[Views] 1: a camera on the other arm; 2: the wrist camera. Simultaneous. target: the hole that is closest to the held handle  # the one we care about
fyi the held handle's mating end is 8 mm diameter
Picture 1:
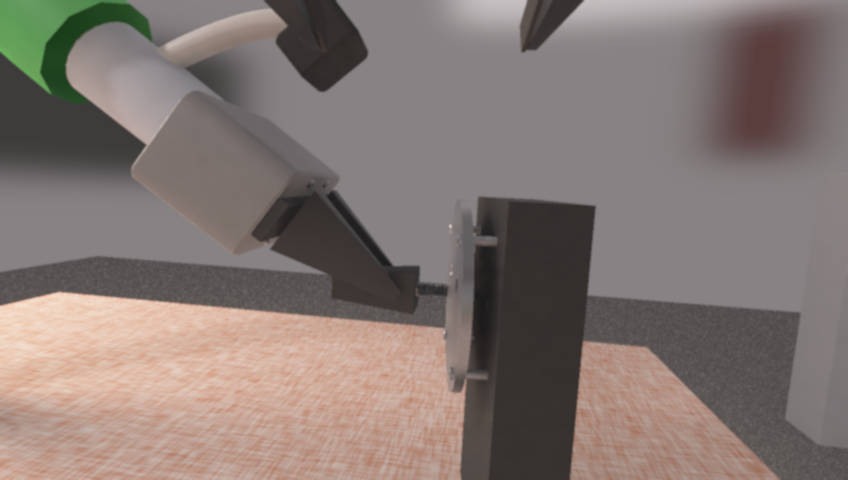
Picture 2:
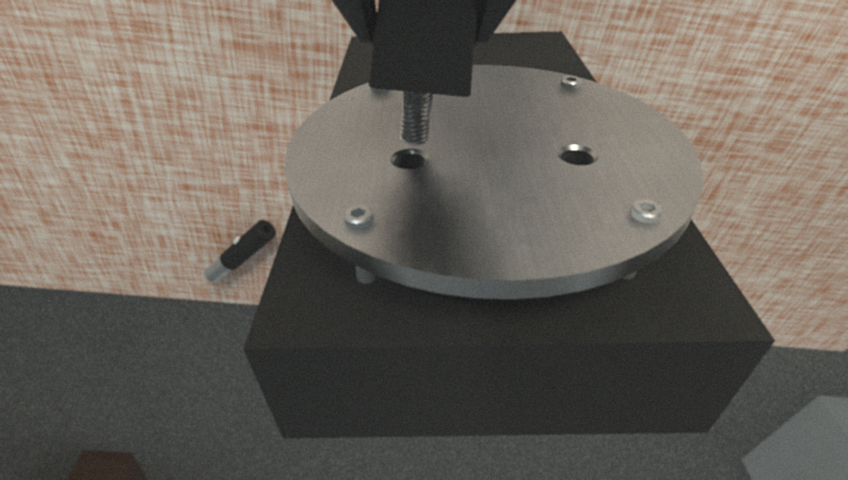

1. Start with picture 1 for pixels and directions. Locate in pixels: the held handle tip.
[449, 291]
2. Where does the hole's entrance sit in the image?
[456, 285]
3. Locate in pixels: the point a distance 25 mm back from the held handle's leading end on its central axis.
[405, 288]
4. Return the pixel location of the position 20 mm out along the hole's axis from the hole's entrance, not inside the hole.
[420, 283]
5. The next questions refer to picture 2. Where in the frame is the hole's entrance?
[409, 158]
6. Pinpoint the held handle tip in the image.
[413, 138]
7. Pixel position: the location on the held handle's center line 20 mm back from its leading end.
[420, 66]
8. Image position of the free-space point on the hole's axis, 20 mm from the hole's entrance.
[406, 87]
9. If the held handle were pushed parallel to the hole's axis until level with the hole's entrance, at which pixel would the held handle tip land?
[414, 150]
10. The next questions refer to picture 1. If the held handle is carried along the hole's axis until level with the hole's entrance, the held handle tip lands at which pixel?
[455, 292]
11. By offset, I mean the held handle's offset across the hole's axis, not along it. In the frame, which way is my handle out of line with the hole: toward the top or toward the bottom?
bottom
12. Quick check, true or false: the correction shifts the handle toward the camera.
True
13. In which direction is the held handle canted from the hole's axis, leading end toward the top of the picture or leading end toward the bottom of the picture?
Down
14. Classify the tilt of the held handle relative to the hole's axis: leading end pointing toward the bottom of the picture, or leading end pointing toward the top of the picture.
Down
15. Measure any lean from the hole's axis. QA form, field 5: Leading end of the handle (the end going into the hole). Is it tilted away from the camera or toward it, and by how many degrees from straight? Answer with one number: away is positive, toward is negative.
-6.8°
